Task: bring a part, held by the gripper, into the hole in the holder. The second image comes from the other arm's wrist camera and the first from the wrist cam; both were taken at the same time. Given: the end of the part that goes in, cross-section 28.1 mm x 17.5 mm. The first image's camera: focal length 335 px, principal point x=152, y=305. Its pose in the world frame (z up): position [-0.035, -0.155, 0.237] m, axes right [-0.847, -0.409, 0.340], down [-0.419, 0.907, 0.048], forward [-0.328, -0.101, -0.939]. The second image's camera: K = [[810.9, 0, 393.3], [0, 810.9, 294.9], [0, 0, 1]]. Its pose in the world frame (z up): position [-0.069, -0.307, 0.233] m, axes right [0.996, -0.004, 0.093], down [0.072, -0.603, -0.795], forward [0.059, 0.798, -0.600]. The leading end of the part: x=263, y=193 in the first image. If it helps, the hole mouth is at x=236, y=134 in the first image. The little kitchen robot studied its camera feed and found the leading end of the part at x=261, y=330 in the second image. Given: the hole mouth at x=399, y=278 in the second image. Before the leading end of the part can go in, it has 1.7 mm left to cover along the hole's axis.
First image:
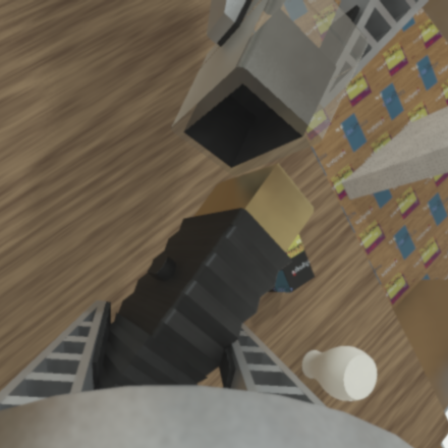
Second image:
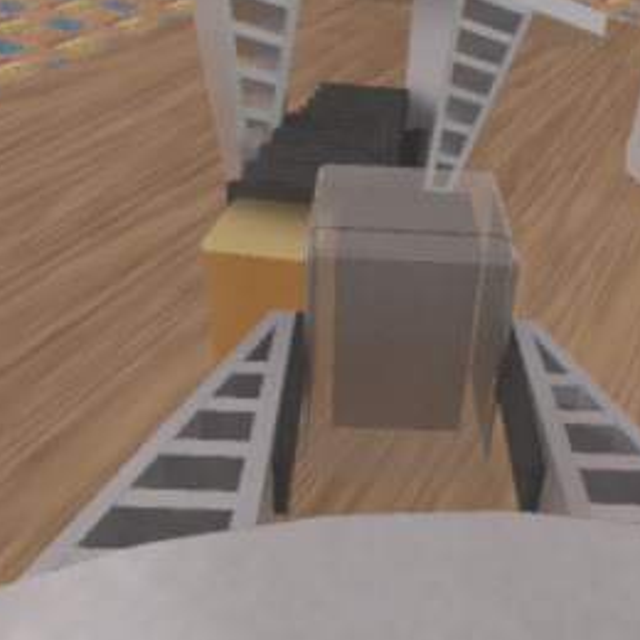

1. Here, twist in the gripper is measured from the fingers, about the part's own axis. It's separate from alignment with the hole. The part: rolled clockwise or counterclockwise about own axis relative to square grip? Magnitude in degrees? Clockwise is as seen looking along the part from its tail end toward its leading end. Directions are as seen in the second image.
Clockwise, 24°
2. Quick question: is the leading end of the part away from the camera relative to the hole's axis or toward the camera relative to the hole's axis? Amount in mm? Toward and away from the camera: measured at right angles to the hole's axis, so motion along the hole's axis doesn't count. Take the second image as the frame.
Away, 13.1 mm
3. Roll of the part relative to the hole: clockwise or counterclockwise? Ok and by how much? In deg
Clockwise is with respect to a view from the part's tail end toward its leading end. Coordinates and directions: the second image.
Clockwise, 2°
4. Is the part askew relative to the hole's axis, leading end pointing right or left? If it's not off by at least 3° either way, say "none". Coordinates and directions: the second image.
Left
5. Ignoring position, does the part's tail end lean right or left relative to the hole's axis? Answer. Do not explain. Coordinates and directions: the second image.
Right
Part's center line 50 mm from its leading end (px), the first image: x=167, y=327
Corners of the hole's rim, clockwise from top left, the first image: x=183, y=132, x=242, y=83, x=303, y=136, x=231, y=168
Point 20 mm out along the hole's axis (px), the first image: x=201, y=206
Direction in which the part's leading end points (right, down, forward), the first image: [0.58, -0.81, 0.09]
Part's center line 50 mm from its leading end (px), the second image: x=336, y=196
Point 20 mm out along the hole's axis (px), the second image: x=397, y=216
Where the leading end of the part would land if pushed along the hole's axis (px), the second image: x=259, y=337
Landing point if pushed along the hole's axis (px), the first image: x=265, y=188
